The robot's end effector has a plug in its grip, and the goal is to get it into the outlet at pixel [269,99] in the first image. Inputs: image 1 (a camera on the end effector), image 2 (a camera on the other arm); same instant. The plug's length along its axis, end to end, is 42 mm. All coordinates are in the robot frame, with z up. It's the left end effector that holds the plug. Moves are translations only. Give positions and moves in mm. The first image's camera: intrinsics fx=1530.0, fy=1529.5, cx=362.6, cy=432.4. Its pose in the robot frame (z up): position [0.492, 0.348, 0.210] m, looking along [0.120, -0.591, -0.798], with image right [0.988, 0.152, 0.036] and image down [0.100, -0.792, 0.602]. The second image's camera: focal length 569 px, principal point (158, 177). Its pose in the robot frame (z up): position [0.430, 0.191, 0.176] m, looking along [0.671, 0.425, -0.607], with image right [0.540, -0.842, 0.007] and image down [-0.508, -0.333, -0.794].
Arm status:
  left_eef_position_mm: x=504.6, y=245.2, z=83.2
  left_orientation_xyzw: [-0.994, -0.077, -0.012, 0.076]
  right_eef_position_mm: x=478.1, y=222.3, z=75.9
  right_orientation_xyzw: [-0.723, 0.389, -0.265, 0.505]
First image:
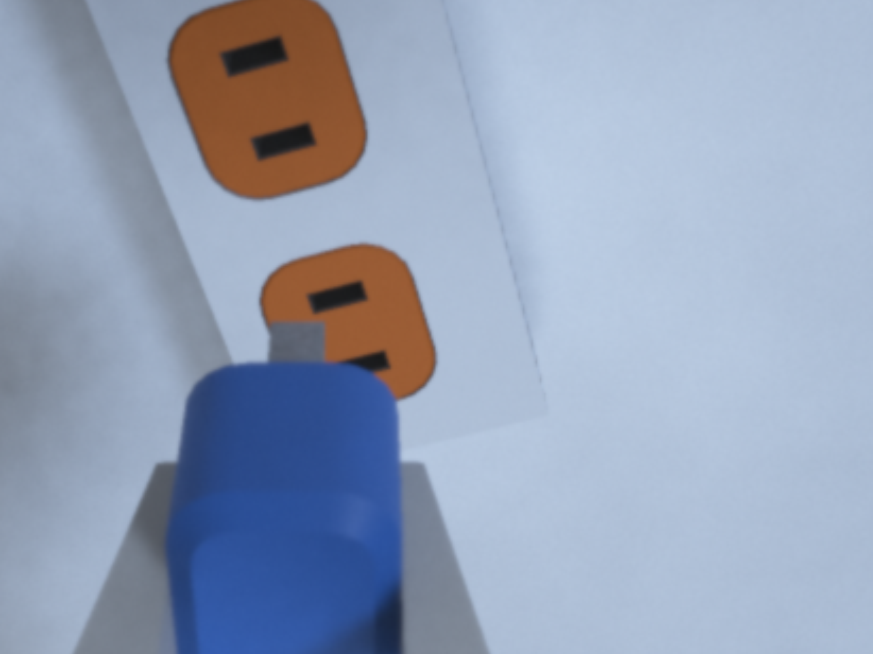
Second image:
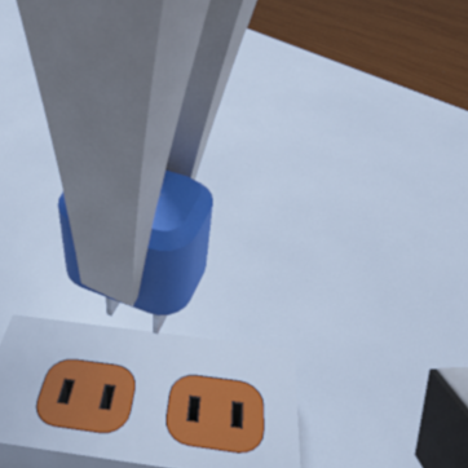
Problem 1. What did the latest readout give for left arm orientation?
[-0.994, -0.077, -0.012, 0.076]
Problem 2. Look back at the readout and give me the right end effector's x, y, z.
x=478.1, y=222.3, z=75.9
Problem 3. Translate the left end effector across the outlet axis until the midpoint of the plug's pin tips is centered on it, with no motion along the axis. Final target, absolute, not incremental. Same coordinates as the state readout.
x=498.7, y=260.3, z=83.2
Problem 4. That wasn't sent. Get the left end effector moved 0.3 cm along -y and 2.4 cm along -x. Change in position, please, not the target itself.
x=-24.0, y=-3.0, z=0.0
